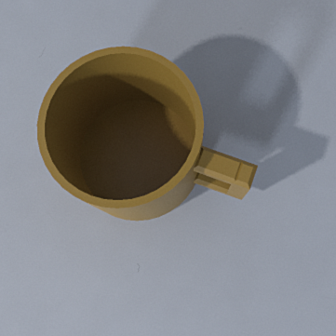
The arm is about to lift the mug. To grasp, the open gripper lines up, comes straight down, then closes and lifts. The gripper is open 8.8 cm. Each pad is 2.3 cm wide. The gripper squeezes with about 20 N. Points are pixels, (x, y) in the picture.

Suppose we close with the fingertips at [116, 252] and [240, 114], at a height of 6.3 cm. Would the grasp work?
Yes
